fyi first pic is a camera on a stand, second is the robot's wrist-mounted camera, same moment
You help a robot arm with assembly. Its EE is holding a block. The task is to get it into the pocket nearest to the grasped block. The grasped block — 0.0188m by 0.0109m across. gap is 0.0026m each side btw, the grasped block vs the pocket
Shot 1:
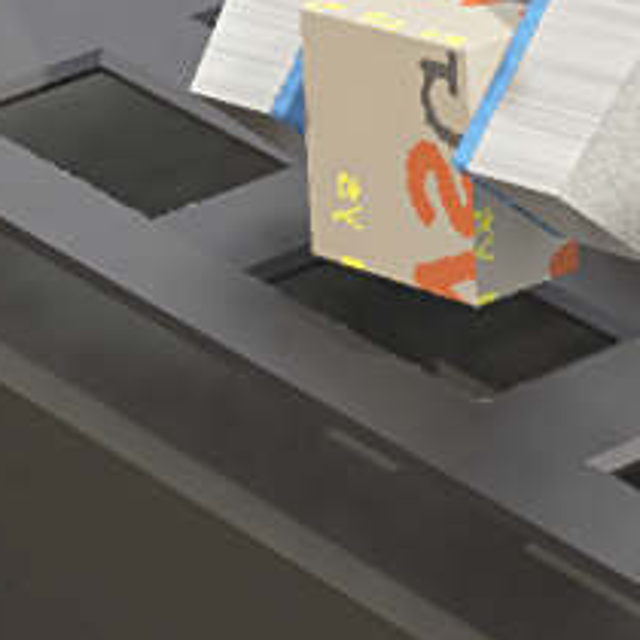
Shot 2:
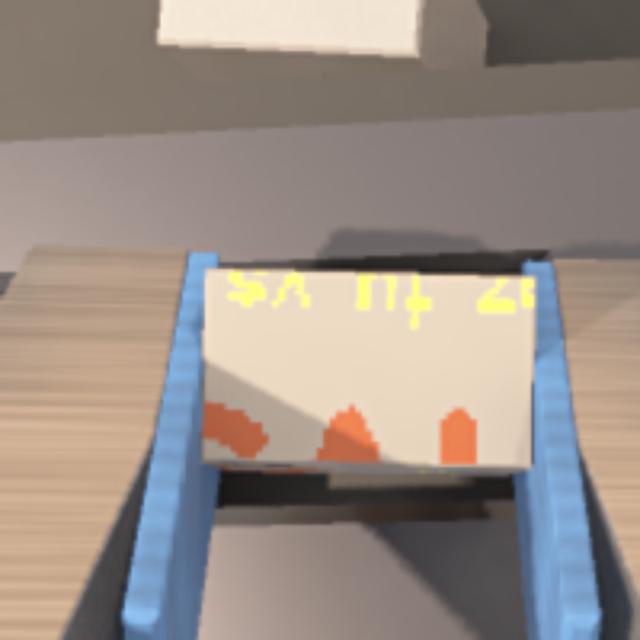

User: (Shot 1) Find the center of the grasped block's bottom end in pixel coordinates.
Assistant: [443, 262]
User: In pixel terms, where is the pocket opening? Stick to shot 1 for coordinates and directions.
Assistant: [441, 301]
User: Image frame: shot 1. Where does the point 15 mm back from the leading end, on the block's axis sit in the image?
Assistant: [435, 86]
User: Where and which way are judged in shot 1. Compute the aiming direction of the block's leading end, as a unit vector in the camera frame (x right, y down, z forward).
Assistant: [0.12, 0.93, 0.34]
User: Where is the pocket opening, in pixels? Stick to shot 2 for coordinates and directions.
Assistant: [367, 388]
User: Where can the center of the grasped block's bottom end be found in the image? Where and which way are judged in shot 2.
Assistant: [369, 393]
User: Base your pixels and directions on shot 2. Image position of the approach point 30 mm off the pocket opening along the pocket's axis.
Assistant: [256, 347]
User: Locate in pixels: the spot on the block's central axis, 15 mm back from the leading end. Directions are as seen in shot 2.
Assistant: [369, 376]
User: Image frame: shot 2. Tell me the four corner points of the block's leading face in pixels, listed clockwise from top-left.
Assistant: [234, 310], [506, 317], [504, 475], [229, 470]
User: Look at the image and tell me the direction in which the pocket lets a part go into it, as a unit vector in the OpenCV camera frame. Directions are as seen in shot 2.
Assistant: [0.12, 0.09, 0.99]
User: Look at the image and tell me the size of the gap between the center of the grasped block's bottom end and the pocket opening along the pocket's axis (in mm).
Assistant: 3.1
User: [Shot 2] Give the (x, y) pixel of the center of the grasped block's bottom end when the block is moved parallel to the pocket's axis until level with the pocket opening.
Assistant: [378, 396]
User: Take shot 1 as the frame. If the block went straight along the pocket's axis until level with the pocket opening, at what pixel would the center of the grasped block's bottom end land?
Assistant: [439, 295]
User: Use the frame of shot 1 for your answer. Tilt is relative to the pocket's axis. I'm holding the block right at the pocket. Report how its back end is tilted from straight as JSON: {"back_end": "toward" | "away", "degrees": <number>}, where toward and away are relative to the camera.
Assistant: {"back_end": "away", "degrees": 8.0}
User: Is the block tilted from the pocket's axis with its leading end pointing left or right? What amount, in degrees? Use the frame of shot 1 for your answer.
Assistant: 8.2 degrees right
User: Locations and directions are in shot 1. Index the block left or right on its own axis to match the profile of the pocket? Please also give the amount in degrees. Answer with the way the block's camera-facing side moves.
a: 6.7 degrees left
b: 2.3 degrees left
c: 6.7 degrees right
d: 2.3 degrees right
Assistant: d
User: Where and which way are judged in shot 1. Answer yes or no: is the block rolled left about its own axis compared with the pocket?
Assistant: Yes
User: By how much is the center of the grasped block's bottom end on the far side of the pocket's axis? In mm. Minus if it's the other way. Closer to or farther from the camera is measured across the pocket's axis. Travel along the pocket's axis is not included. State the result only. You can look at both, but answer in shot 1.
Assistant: +0.9
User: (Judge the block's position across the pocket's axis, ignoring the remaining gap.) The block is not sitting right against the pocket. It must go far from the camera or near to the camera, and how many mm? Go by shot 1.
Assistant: Near to the camera, by 0.9 mm.
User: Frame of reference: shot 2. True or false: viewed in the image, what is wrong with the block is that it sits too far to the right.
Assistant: True
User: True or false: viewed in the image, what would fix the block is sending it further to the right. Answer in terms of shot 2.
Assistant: False
